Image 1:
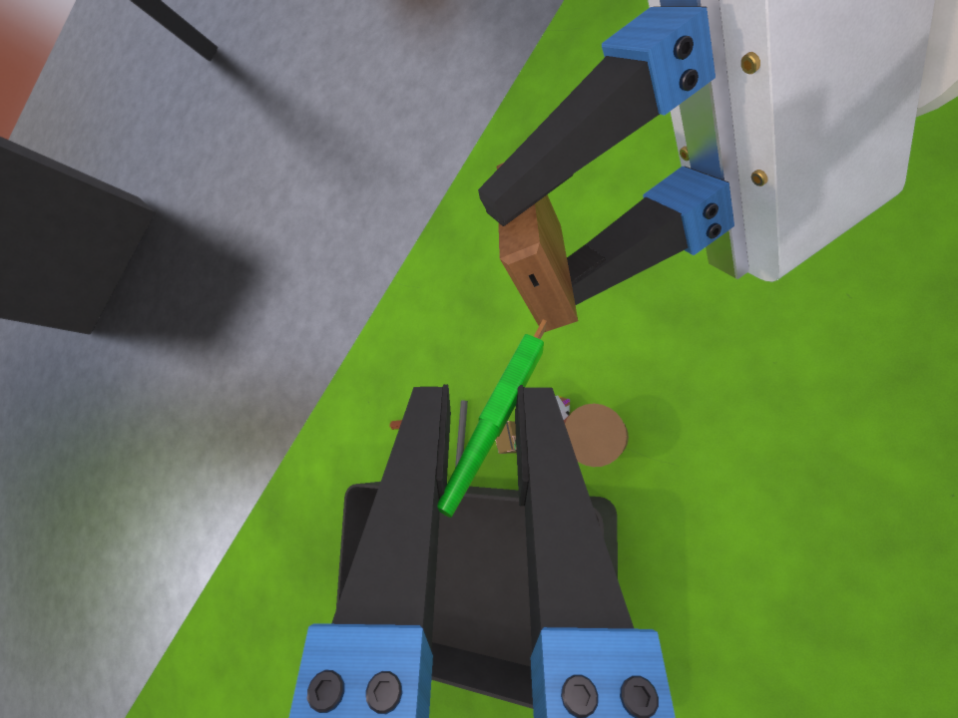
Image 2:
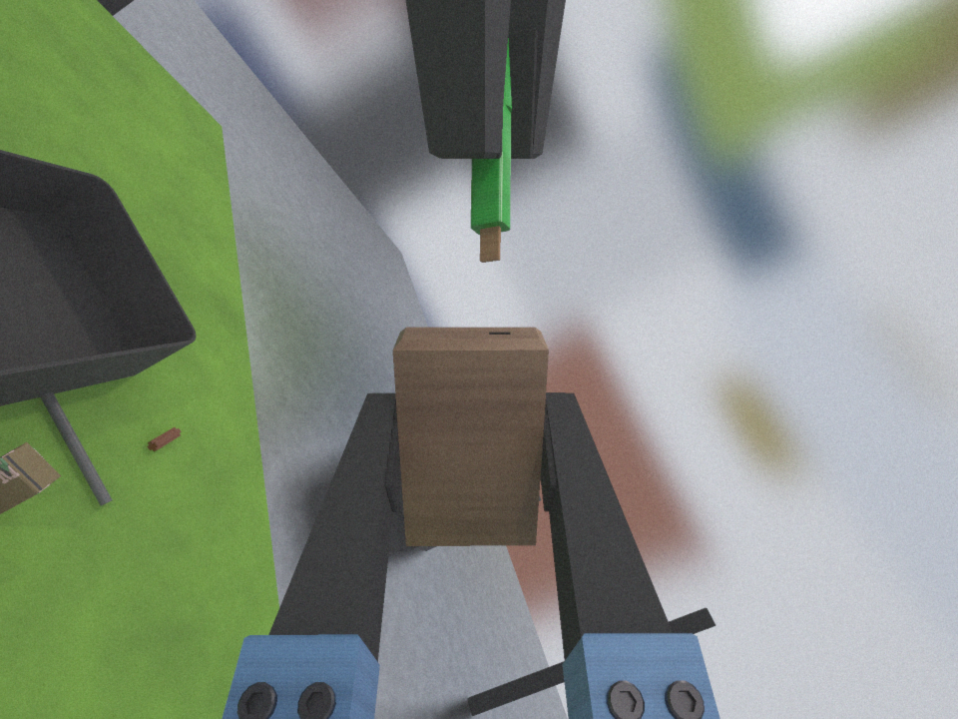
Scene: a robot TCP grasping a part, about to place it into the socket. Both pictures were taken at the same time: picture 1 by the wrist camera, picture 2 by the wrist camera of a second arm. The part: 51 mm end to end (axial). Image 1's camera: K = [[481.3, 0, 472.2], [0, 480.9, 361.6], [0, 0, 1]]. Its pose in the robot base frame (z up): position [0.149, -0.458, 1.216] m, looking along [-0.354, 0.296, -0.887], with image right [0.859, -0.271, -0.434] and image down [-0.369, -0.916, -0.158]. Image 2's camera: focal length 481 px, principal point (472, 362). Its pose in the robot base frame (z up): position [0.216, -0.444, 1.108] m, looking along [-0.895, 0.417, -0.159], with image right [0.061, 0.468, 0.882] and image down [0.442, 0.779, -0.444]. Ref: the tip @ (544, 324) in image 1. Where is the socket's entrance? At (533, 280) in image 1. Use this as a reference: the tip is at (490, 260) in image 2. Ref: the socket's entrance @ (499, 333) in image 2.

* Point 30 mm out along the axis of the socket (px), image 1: (542, 367)
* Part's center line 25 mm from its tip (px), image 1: (499, 408)
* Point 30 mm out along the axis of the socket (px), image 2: (503, 174)
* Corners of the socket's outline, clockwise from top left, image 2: (489, 332), (509, 332), (510, 334), (489, 334)
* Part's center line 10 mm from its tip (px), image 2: (490, 210)
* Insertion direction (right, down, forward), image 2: [0.00, 0.92, 0.39]
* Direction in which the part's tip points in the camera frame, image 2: [-0.02, 0.99, -0.12]
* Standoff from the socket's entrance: 14.8 mm
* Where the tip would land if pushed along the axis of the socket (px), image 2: (489, 334)
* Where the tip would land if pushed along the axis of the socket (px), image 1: (539, 285)

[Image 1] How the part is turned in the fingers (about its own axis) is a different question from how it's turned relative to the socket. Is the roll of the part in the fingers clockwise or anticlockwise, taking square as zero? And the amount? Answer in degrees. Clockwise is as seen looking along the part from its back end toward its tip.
3 degrees anticlockwise

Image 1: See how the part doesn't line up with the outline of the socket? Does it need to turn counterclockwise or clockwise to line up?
counterclockwise

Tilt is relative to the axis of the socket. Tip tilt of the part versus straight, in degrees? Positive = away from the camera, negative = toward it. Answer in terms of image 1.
-8°

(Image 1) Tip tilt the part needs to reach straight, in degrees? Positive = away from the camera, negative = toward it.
+8°

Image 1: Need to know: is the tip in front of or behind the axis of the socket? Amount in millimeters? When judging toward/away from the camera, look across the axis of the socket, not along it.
1.9 mm behind

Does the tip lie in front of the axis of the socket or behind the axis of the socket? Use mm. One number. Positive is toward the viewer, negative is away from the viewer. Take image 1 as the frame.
-1.9

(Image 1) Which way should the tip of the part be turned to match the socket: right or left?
Left

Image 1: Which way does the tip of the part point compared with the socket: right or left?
Right

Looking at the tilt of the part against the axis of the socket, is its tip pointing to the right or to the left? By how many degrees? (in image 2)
0 degrees
